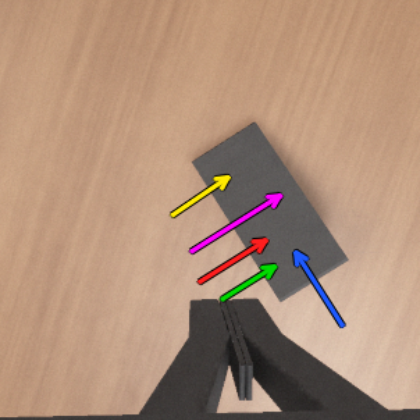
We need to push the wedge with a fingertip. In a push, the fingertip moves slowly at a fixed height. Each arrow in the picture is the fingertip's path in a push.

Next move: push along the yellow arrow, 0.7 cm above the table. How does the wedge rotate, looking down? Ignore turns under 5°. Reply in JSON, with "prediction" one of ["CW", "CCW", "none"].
{"prediction": "CW"}
